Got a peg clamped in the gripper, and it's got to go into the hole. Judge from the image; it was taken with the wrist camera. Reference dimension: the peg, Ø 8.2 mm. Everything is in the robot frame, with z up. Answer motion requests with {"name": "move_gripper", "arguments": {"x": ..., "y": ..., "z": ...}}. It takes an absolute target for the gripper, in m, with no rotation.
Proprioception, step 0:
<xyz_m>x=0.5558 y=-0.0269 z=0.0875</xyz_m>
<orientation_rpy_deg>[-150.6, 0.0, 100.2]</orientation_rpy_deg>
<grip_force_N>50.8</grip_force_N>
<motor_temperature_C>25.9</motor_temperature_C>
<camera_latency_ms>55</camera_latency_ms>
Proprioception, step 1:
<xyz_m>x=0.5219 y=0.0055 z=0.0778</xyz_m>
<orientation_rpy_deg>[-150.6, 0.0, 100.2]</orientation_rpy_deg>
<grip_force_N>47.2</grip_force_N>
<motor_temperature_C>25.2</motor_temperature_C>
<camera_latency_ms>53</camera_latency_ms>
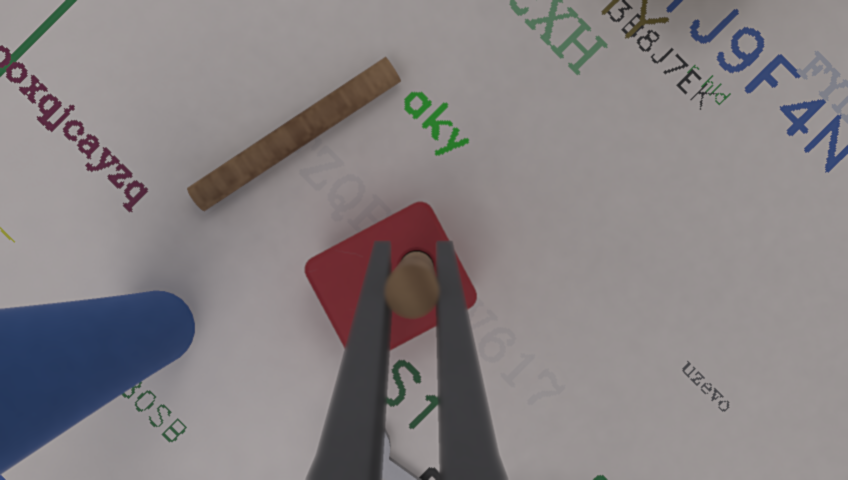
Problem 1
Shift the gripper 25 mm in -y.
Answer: {"name": "move_gripper", "arguments": {"x": 0.5219, "y": -0.0195, "z": 0.0778}}
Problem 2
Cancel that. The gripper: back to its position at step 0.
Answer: {"name": "move_gripper", "arguments": {"x": 0.5558, "y": -0.0269, "z": 0.0875}}
